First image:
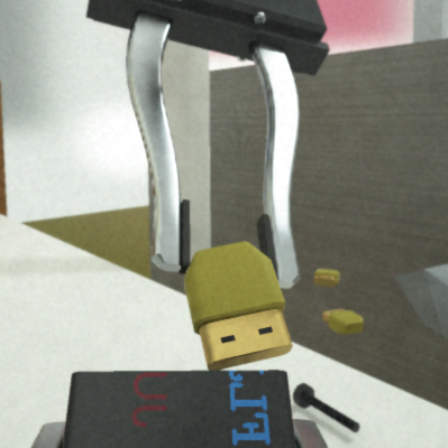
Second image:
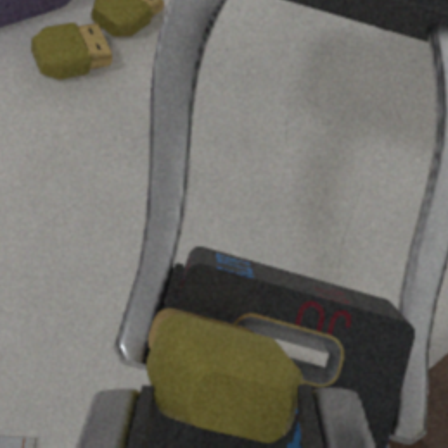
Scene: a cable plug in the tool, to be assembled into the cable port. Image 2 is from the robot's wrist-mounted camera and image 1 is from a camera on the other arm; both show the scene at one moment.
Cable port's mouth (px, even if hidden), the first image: (182, 383)
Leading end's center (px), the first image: (250, 358)
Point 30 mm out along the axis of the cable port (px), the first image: (182, 256)
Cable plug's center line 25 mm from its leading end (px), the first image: (222, 257)
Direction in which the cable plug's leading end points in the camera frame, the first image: [0.21, 0.79, -0.57]
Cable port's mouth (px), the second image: (285, 350)
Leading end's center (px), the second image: (204, 340)
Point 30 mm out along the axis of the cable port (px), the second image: (308, 417)
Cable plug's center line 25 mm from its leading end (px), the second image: (238, 403)
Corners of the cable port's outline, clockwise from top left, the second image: (239, 312), (345, 342), (332, 388), (226, 358)
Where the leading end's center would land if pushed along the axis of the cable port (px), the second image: (204, 331)
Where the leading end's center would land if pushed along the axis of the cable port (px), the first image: (252, 384)
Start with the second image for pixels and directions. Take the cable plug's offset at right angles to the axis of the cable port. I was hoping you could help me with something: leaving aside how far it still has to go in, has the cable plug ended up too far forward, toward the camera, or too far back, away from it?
forward
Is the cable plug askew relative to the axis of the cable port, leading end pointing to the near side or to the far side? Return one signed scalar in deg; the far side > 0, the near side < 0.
-5
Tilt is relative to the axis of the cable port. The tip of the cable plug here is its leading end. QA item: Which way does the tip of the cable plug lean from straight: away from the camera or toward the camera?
The tip leans 5° toward the camera.
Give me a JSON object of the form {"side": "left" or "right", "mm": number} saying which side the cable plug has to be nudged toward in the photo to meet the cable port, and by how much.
{"side": "right", "mm": 14}
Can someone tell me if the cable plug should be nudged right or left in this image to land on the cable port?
It should be nudged right.
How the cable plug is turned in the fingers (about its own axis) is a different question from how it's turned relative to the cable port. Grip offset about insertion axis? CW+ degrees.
+18°
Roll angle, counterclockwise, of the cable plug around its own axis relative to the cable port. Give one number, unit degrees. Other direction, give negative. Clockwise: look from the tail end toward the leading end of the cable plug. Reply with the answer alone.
-2
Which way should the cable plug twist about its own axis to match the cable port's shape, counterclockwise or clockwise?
Counterclockwise
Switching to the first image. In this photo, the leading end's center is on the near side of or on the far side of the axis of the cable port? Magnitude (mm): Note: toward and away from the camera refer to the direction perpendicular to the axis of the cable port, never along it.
Far side, 2 mm
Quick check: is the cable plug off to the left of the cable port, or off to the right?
It's off to the right.
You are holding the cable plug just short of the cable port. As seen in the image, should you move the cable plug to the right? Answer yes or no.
No
